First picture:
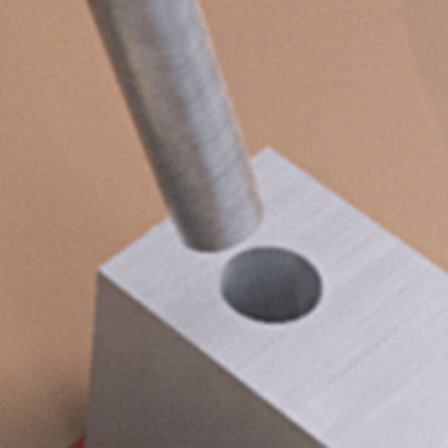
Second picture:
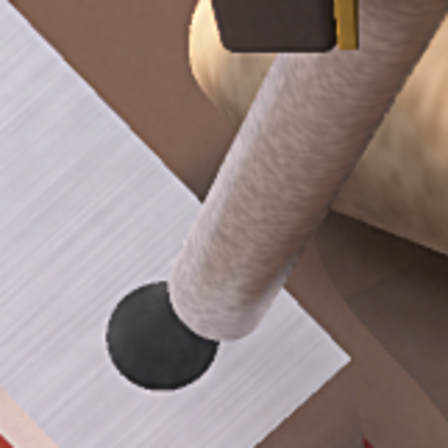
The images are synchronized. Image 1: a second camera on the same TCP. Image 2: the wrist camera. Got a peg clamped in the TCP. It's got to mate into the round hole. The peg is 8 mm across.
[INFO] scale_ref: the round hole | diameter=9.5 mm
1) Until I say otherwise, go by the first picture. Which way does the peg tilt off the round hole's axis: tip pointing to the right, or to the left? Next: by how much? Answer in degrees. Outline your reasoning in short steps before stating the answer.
Tip at [219, 216]
20 mm back along its center line: [157, 44]
If it were straight, that would be at [245, 29]
The difference has a component of 84.7 px to the left
At about 12.73 px/mm, that's 84.7 / 12.73 = 6.7 mm
Its tail end leans asin(6.7 / 20) = 20° that way, so its tip points to the right
=> Right, 20 deg
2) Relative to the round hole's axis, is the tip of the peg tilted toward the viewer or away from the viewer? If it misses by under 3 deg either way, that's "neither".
Away
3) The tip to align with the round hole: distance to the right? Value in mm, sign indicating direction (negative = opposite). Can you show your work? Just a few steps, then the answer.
Tip at [219, 216], round hole at [270, 284]
Gap along the axis ≈ 8.4 mm
Pushed straight in, it lands at [209, 284]
Its miss has a component of 60.6 px to the left
Scale that way ≈ 11.06 px/mm
Offset = 60.6 / 11.06 = 5.5 mm
=> 5.5
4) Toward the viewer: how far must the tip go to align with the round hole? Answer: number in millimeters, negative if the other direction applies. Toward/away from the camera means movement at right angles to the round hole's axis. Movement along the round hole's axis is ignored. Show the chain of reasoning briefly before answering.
The first picture: tip at [219, 216], round hole at [270, 284]
The second picture: tip at [218, 292], round hole at [163, 336]
Let g be the gap along the axis, d the offset away from the first picture's camera, and s the offset to the right in the first picture
s ≈ -5.5 mm
In the first picture it looks 5.0 mm out along the axis: 0.69 g + 0.72 d + 0.02 s = 5.0
In the second picture it looks 1.8 mm out along the axis: 0.41 g - 0.79 d + 0.45 s = 1.8
Solving: g = 8.5 mm, d = -1.0 mm
=> -1.0
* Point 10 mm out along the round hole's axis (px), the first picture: [285, 203]
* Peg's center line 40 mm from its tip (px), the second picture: [365, 24]
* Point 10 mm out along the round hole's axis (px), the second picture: [145, 283]
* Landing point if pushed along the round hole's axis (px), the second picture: [229, 336]
